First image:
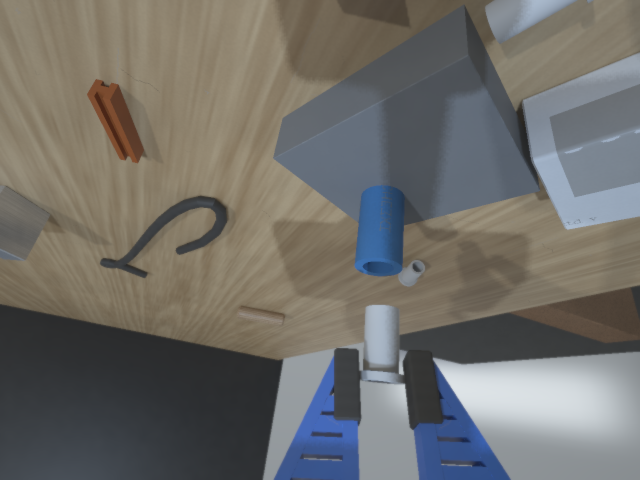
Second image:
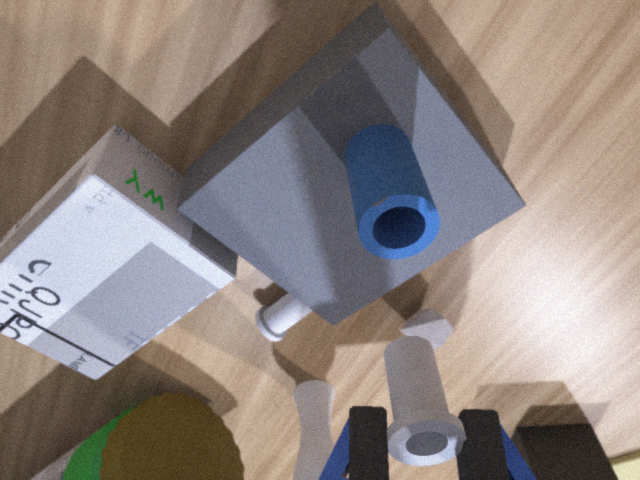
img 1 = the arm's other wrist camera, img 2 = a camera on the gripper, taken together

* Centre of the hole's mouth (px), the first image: (378, 267)
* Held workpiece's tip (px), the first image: (382, 309)
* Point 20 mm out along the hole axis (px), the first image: (374, 325)
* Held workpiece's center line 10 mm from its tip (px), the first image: (381, 345)
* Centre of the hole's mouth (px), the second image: (399, 228)
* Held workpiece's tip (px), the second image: (408, 352)
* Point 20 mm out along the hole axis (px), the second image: (419, 300)
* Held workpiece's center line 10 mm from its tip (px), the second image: (417, 396)
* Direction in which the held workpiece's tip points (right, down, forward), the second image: [-0.02, -0.60, 0.80]
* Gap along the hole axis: 19 mm
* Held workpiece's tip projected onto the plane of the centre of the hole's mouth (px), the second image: (392, 284)
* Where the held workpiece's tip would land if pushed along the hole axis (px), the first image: (385, 249)
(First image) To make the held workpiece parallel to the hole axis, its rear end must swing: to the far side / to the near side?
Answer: Near side
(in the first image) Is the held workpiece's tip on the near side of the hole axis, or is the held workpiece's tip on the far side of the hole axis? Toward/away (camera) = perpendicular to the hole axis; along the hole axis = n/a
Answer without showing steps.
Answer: Near side
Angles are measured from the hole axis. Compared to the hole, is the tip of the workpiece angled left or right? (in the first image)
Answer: Left.
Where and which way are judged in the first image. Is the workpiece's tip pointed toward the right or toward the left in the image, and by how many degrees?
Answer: Toward the left, 2°
